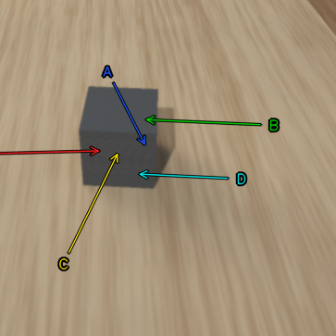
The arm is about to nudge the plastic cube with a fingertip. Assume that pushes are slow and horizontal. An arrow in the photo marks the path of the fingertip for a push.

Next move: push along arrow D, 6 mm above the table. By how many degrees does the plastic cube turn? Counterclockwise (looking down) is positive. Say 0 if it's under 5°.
-37
